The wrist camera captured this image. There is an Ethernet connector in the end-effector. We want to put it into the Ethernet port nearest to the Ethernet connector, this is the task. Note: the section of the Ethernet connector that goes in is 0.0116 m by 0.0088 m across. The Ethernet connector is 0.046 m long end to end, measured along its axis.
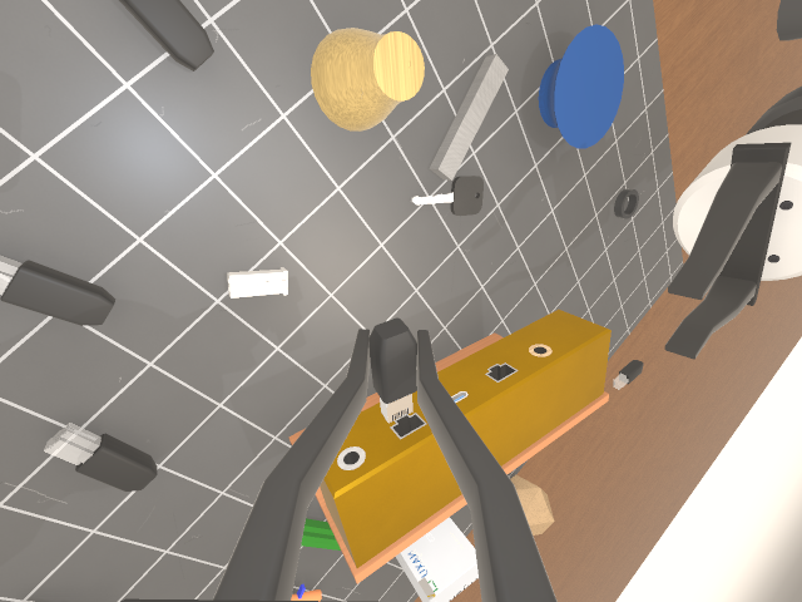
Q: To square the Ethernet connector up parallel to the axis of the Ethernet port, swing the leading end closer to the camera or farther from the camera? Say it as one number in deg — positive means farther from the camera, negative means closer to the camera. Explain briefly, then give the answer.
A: Leading end at (396, 412)
30 mm back along its center line: (393, 360)
If it were straight, that would be at (385, 353)
The difference has a component of 7.8 px closer to the camera
At about 1.5 px/mm, that's 7.8 / 1.5 = 5.2 mm
Its back end leans asin(5.2 / 30) = 10° that way, so its leading end points farther from the camera
Answer: -10
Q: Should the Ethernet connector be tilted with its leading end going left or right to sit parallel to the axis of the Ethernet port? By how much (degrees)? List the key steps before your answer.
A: Leading end at (396, 412)
30 mm back along its center line: (393, 360)
If it were straight, that would be at (385, 353)
The difference has a component of 6.4 px right
At about 2.64 px/mm, that's 6.4 / 2.64 = 2.4 mm
Its back end leans asin(2.4 / 30) = 5° that way, so its leading end points left
Answer: 5° right
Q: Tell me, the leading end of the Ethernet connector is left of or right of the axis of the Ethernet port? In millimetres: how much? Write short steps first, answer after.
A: Leading end at (396, 412), Ethernet port at (408, 425)
Gap along the axis ≈ 10.5 mm
Pushed straight in, it lands at (400, 430)
Its miss has a component of 8.8 px left
Scale that way ≈ 2.31 px/mm
Offset = 8.8 / 2.31 = 3.8 mm
Answer: 3.8 mm left
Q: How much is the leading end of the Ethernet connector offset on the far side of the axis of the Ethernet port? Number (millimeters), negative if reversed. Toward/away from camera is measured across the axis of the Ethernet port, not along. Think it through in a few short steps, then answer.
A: Leading end at (396, 412), Ethernet port at (408, 425)
Gap along the axis ≈ 10.5 mm
Pushed straight in, it lands at (400, 430)
Its miss has a component of 3.2 px closer to the camera
Scale that way ≈ 1.7 px/mm
Offset = 3.2 / 1.7 = 1.9 mm
Answer: -1.9
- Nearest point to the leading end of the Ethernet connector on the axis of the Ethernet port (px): (405, 407)
